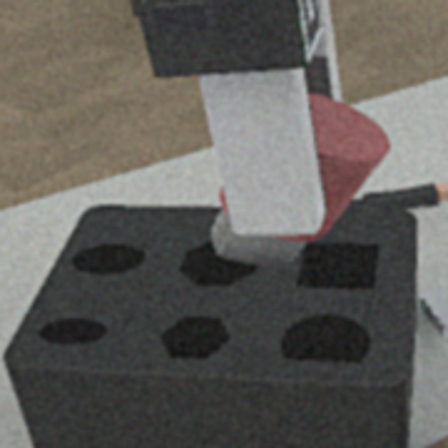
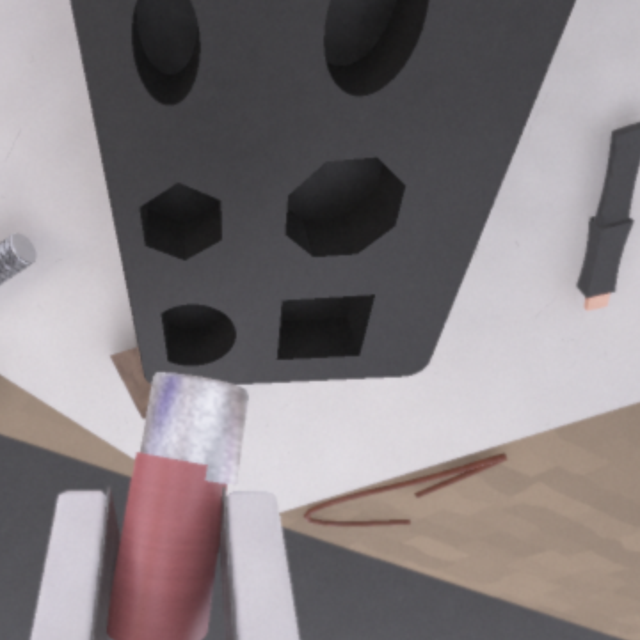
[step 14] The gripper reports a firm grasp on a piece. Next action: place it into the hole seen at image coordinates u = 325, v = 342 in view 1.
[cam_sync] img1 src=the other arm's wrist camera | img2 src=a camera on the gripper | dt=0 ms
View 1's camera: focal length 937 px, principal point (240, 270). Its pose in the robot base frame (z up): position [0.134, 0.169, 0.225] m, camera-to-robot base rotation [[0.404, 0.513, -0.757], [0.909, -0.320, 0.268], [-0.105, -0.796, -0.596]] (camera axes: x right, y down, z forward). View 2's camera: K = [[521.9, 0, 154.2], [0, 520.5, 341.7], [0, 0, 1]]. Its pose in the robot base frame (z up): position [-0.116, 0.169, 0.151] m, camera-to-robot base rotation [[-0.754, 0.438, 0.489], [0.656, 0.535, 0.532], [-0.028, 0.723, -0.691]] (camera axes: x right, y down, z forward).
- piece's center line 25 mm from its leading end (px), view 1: (287, 190)
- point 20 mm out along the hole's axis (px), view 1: (321, 288)
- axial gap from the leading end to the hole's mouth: 33.0 mm
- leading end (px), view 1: (250, 245)
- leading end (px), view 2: (197, 383)
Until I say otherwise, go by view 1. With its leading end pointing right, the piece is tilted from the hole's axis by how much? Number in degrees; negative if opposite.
-27
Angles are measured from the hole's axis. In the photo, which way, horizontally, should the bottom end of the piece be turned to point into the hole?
Right
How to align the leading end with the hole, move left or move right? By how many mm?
18.2 mm right
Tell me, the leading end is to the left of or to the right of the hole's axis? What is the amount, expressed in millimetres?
18.2 mm left
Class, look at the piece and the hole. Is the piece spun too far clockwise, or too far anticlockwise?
anticlockwise
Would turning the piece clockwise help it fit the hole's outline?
Yes.
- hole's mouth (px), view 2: (191, 337)
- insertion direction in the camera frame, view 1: [0.10, 0.80, 0.60]
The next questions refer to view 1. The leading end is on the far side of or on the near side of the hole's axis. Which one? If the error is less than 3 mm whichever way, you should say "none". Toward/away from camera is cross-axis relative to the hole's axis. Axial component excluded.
far side
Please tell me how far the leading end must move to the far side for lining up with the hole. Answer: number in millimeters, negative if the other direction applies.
-5.5
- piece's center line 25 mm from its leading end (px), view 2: (178, 498)
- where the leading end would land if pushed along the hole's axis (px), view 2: (193, 287)
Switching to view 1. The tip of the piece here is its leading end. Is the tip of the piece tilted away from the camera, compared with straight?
Yes
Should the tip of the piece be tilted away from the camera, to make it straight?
No
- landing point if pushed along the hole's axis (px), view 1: (261, 336)
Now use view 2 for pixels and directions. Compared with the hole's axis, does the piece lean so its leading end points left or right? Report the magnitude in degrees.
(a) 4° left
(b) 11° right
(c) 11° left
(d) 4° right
b
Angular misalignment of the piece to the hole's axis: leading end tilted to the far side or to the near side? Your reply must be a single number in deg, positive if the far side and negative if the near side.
-31
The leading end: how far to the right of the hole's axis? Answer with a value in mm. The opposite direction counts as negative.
1.0
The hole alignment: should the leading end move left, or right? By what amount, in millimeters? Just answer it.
1.0 mm left
